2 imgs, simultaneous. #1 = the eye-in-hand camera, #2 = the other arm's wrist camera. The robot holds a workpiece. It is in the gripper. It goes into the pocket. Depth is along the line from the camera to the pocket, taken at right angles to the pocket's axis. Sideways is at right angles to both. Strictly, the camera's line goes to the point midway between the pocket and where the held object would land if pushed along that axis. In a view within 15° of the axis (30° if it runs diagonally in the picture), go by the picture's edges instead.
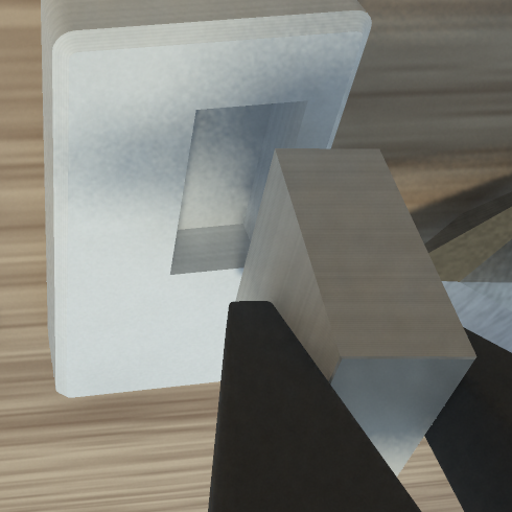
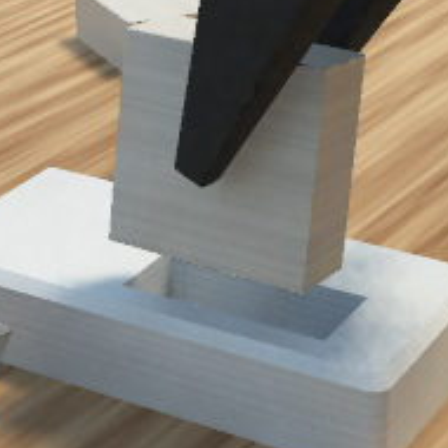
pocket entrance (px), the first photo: (231, 196)
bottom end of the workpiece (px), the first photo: (298, 235)
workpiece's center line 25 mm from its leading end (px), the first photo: (346, 388)
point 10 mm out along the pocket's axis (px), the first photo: (252, 246)
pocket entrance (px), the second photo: (244, 291)
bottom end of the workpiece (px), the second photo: (224, 255)
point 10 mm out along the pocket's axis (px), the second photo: (245, 229)
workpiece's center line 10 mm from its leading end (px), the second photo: (230, 188)
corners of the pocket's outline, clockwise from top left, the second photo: (122, 285), (172, 247), (368, 297), (324, 340)
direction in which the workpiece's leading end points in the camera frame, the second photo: [-0.08, 0.97, 0.22]
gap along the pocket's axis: 8.9 mm
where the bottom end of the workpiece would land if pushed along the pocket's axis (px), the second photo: (223, 310)
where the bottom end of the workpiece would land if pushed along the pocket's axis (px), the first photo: (278, 191)
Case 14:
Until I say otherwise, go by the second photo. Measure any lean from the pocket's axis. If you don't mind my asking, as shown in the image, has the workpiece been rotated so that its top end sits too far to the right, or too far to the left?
Its top end sits 4° too far to the right.
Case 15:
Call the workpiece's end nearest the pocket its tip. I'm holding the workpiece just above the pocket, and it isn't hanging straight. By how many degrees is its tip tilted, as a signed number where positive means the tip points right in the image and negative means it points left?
-4°
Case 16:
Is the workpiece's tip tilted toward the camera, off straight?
Yes.
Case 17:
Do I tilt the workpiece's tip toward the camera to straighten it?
No.
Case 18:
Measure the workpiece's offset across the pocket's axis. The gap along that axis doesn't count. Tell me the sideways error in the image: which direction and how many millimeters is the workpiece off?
Left, 3.0 mm
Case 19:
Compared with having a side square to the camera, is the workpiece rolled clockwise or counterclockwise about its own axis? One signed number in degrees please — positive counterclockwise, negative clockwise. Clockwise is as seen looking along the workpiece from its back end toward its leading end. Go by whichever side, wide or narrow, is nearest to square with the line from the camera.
-26
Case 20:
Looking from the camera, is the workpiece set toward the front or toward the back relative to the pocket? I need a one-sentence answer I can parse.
It is set toward the front.
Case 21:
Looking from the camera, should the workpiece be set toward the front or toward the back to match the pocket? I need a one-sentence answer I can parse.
It should be set toward the back.
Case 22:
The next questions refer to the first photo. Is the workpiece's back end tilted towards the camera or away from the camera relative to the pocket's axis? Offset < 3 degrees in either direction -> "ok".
towards
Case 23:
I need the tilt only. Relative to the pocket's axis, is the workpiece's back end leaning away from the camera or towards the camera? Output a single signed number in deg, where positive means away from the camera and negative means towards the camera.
-4
